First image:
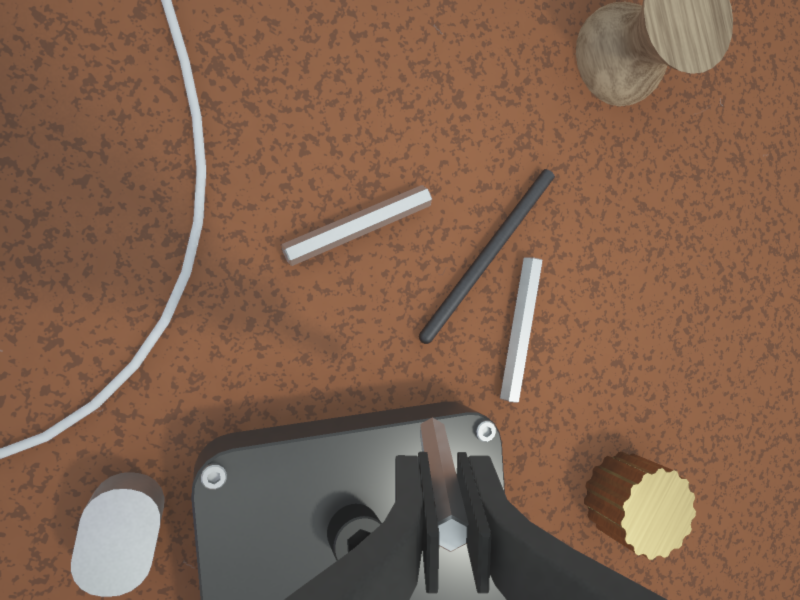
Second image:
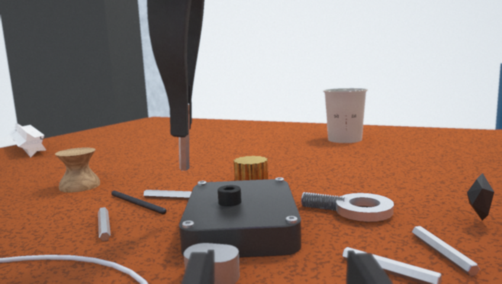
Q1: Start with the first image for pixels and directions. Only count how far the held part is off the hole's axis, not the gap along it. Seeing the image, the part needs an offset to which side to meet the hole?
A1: The left
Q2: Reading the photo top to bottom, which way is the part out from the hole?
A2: Toward the top
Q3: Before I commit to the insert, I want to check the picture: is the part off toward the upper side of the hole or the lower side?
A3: It's off toward the upper side in the picture.
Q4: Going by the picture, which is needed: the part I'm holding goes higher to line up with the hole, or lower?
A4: lower
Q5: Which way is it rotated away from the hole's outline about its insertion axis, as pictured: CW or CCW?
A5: CW
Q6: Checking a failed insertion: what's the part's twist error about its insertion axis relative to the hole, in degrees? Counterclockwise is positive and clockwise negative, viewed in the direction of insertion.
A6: -4°
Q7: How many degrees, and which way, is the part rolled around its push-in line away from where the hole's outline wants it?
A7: 4° clockwise.
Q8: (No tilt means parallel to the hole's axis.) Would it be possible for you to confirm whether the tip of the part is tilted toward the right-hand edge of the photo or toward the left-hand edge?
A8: It is tilted toward the right-hand edge.
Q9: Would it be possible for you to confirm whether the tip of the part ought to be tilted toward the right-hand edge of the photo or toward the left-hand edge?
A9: It ought to be tilted toward the left-hand edge.
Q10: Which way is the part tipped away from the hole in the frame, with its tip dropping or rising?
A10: rising
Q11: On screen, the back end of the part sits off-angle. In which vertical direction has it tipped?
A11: Down
